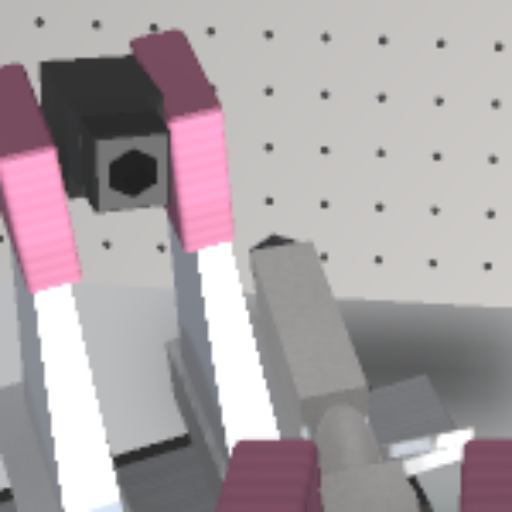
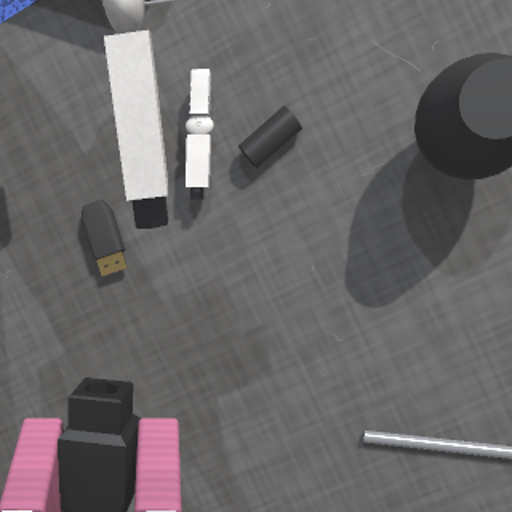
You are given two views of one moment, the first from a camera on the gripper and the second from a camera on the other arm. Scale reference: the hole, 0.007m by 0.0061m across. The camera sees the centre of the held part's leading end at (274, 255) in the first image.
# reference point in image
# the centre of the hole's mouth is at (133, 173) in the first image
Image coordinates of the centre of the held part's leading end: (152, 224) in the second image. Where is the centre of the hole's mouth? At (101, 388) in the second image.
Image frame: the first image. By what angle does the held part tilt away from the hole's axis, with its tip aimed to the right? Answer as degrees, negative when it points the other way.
9
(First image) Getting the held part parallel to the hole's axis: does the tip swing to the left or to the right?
Left
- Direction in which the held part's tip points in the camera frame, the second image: [0.13, 0.91, 0.40]
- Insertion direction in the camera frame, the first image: [-0.45, -0.50, 0.74]
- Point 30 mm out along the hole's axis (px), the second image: (104, 224)
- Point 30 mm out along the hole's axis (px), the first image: (206, 285)
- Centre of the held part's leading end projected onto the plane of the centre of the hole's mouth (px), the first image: (193, 147)
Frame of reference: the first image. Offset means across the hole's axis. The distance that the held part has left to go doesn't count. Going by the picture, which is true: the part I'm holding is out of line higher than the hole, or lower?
higher
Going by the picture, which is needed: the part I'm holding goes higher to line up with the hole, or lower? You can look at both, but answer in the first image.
lower
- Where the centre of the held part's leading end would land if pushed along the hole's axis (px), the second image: (146, 387)
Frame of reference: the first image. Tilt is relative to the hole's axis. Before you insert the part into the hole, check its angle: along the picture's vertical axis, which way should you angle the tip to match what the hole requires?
Down
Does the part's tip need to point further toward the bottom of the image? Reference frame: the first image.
Yes
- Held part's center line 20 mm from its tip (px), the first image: (313, 367)
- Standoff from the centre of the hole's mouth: 30.2 mm
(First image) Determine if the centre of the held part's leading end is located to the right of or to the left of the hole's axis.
Right
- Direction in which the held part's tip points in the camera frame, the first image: [-0.30, -0.62, 0.72]
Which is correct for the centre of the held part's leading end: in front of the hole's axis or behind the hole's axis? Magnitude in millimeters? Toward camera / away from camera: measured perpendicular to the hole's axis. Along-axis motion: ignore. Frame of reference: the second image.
Behind, 1.0 mm
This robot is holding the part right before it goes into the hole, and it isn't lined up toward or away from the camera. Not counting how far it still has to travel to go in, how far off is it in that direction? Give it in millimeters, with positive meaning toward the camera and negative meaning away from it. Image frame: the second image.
-1.0 mm
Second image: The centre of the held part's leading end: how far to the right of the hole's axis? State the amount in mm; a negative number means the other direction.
8.3
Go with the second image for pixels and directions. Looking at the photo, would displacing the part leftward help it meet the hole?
Yes
